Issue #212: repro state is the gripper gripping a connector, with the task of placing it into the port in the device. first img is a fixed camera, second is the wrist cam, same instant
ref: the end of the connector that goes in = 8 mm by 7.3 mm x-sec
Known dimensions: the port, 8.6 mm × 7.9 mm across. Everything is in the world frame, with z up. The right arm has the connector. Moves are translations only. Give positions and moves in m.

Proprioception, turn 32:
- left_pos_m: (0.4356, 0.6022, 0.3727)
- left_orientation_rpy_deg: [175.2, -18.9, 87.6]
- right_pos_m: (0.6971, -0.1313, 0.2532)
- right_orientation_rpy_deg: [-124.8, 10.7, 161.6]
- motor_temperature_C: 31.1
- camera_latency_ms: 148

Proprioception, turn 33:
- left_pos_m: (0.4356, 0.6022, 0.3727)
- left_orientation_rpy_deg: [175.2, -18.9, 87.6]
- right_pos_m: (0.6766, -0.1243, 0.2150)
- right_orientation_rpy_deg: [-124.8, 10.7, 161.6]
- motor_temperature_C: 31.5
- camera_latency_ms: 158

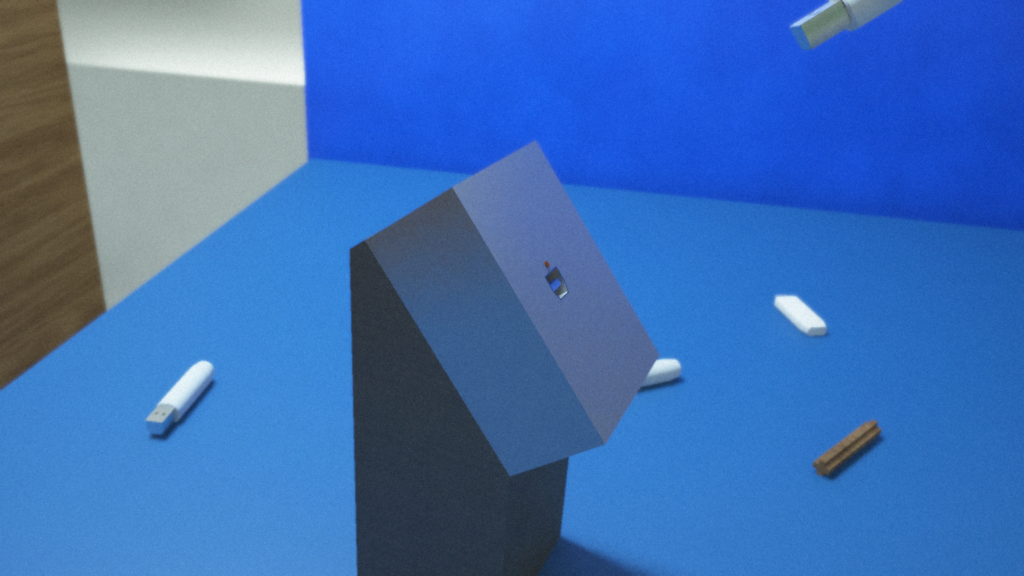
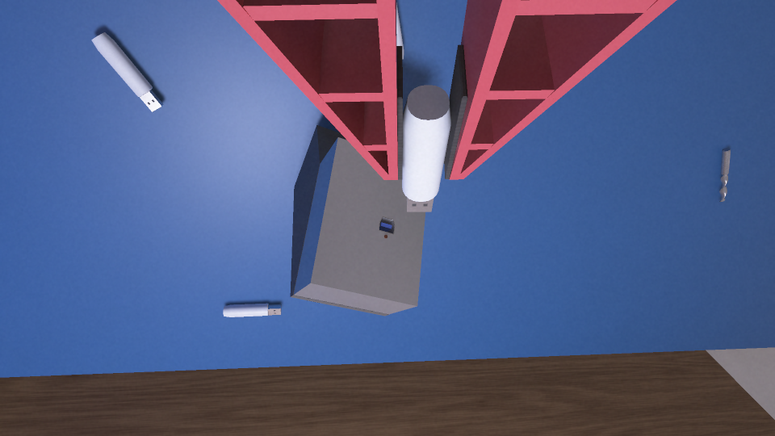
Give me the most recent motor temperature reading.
31.5 C
